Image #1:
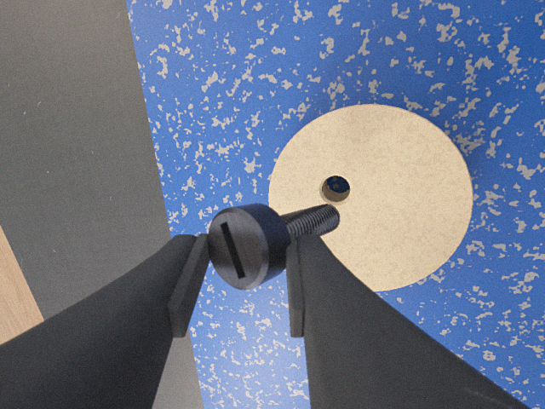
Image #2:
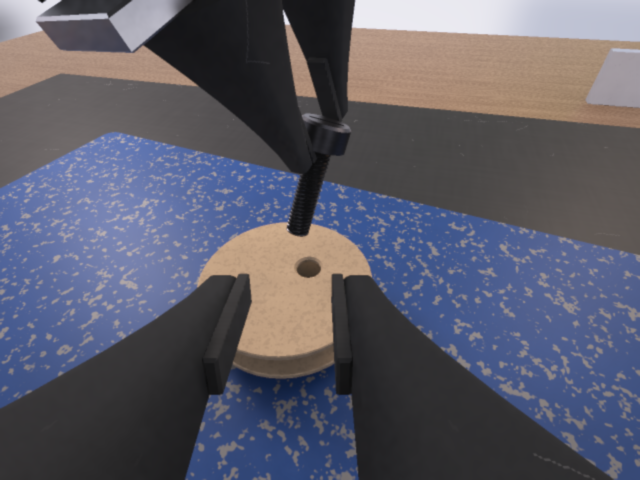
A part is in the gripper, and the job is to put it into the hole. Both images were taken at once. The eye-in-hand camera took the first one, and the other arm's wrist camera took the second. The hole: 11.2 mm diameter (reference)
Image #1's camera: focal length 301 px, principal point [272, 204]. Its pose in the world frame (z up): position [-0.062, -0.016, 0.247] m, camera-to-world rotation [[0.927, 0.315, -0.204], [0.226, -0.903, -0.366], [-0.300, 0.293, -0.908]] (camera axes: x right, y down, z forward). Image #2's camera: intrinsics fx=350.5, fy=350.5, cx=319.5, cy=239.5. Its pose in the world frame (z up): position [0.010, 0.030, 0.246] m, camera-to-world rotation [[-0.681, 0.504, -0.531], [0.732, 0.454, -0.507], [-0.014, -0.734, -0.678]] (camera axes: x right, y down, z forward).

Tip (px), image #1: [327, 217]
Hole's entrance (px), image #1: [335, 189]
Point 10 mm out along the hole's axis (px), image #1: [332, 196]
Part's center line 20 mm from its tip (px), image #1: [296, 228]
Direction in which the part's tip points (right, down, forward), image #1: [0.60, -0.12, 0.79]
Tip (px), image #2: [297, 231]
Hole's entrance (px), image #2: [308, 267]
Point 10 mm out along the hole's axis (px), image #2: [307, 251]
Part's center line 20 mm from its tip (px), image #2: [309, 187]
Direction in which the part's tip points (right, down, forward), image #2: [-0.26, 0.85, 0.46]
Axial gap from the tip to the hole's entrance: 19.3 mm
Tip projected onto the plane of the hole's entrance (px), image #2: [299, 262]
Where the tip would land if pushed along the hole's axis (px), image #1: [334, 201]

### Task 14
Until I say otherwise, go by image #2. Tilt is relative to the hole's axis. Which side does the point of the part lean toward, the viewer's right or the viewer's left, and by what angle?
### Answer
The viewer's left, 17.0°

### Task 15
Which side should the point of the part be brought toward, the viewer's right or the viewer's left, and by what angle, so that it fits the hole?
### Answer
The viewer's right, 17.0°

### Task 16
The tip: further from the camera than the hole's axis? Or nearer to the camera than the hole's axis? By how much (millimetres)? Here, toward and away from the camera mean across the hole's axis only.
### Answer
2.9 mm further

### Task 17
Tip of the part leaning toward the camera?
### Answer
Yes

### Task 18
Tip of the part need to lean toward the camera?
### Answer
No

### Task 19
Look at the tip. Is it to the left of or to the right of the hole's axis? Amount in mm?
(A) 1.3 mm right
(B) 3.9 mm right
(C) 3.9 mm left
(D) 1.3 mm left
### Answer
C
